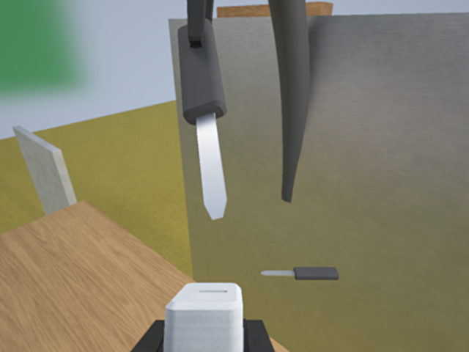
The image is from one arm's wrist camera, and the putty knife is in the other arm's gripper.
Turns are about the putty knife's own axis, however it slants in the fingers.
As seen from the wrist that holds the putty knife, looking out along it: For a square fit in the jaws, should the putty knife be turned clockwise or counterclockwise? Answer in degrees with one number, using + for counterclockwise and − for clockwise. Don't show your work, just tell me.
15

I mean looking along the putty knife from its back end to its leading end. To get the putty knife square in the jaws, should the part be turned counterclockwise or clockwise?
Counterclockwise

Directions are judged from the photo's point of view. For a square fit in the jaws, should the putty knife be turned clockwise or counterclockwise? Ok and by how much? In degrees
Clockwise, 15°

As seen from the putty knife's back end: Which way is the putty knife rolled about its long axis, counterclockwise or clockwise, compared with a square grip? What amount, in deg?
Clockwise, 15°
